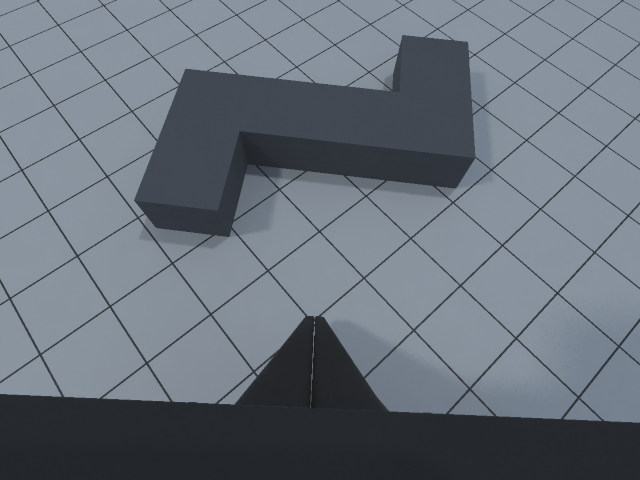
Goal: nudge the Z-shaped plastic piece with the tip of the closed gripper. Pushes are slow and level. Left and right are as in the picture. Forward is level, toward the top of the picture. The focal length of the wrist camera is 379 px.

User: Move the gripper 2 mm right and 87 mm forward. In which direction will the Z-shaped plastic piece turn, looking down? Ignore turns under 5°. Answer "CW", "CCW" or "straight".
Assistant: straight

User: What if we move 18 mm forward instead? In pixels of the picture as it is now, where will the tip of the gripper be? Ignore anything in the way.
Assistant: [314, 268]
